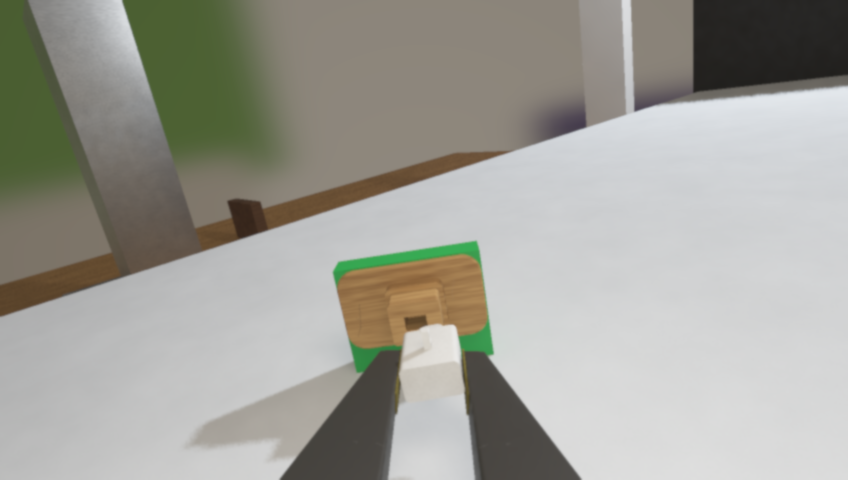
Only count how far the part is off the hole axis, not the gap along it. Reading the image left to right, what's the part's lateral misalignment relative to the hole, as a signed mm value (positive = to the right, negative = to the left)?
+6.4 mm
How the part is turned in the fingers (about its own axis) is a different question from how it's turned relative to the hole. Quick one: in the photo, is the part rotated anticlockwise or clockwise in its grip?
It's rotated anticlockwise in its grip.
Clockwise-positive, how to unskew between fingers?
+12°
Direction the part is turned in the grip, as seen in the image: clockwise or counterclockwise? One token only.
counterclockwise
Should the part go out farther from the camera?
Yes
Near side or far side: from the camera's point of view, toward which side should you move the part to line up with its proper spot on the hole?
Far side
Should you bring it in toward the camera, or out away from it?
Out away from it
